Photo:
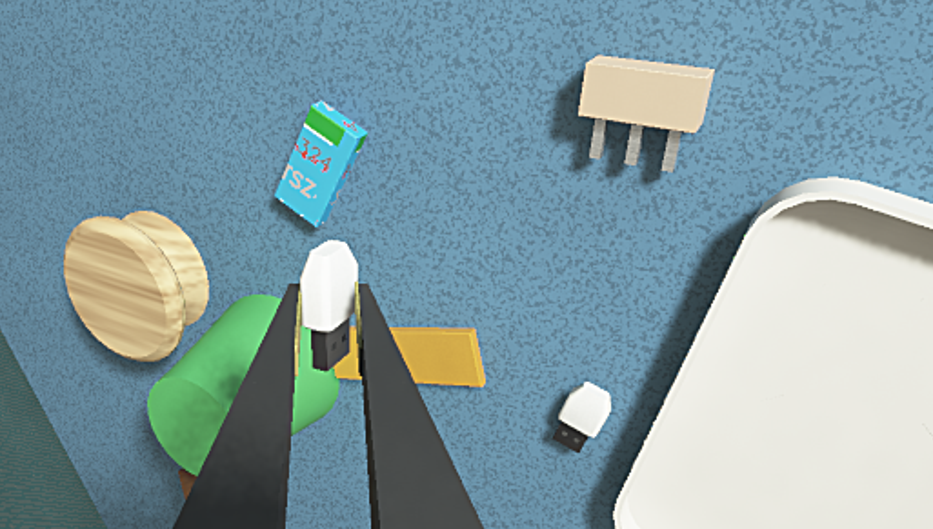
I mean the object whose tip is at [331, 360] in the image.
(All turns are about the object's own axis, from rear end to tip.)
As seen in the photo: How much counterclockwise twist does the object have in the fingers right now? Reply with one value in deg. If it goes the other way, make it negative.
-30
